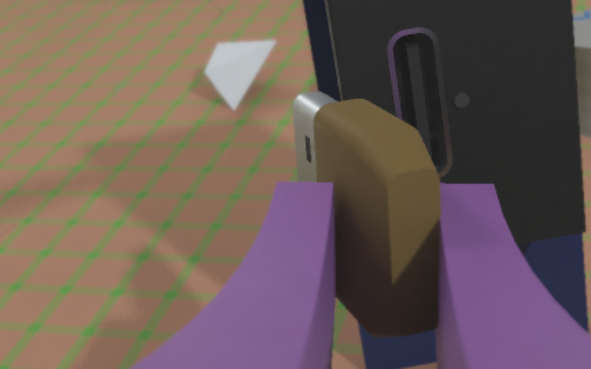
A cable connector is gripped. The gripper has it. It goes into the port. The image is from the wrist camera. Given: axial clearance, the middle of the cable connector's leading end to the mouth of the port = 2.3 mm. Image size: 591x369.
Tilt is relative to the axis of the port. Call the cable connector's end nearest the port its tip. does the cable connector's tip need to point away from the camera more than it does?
no
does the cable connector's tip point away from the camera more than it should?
yes
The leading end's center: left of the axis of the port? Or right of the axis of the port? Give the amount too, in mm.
15.4 mm left
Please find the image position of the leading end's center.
(314, 168)
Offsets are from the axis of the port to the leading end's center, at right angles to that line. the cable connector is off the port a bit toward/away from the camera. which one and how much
away, 3.4 mm
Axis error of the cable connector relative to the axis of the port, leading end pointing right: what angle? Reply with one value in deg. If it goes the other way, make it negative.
-18
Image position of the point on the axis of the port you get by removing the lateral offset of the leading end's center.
(423, 114)
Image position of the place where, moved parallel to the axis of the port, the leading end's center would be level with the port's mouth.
(313, 159)
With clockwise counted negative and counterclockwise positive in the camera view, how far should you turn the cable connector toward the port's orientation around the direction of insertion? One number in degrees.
+7°
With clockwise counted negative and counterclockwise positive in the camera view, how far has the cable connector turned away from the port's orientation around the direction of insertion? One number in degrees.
-7°
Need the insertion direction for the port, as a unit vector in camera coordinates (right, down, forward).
[-0.09, -0.37, 0.92]
